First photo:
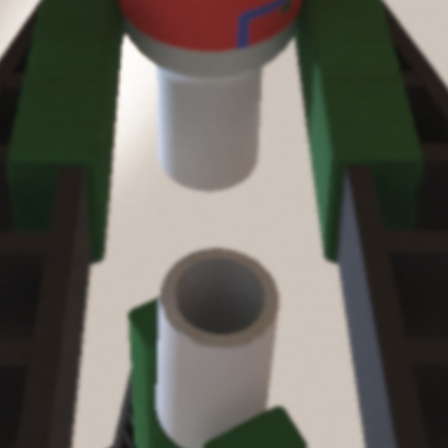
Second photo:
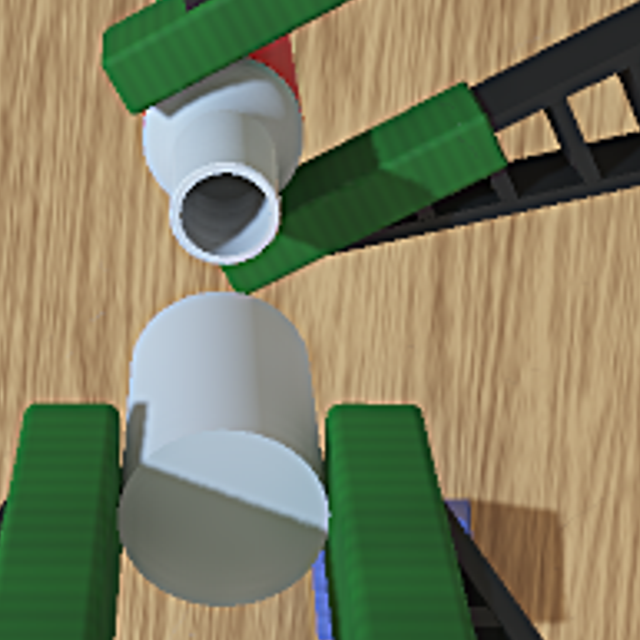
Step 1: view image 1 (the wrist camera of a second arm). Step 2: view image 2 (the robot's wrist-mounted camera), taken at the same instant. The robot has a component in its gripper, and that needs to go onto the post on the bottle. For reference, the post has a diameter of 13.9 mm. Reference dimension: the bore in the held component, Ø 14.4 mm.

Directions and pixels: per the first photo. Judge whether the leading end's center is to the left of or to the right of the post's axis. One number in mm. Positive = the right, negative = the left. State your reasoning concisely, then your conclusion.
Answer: Leading end at [219, 295], post at [208, 154]
Gap along the axis ≈ 33.5 mm
Pushed straight on, it lands at [222, 143]
Its miss has a component of 14.4 px to the right
Scale that way ≈ 7.16 px/mm
Offset = 14.4 / 7.16 = 2.0 mm
Answer: 2.0

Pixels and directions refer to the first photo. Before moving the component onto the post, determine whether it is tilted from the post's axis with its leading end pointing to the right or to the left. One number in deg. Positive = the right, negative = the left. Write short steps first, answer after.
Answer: Leading end at [219, 295]
20 mm back along its center line: [214, 372]
If it were straight, that would be at [218, 370]
The difference has a component of 4.2 px to the left
At about 5.95 px/mm, that's 4.2 / 5.95 = 0.7 mm
Its rear end leans asin(0.7 / 20) = 2° that way, so its leading end points to the right
Answer: 2

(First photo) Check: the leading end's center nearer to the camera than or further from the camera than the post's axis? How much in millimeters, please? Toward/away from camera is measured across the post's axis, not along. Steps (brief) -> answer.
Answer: The first photo: leading end at [219, 295], post at [208, 154]
The second photo: leading end at [220, 371], post at [225, 215]
Let g be the gap along the axis, d the offset away from the first photo's camera, and s the offset to the right in the first photo
s ≈ 2.0 mm
In the first photo it looks 21.6 mm out along the axis: 0.69 g - 0.72 d + 0.01 s = 21.6
In the second photo it looks -1.0 mm across the axis (right is positive): -0.88 d + 0.47 s = -1.0
Solving: g = 33.6 mm, d = 2.2 mm
Answer: further, 2.2 mm
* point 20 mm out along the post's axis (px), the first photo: [207, 249]
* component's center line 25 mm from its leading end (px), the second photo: [222, 499]
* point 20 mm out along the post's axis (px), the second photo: [227, 288]
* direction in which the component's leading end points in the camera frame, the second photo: [0.01, -0.48, 0.88]
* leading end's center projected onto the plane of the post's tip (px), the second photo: [218, 235]

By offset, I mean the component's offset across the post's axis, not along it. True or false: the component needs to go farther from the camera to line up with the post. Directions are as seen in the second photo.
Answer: False
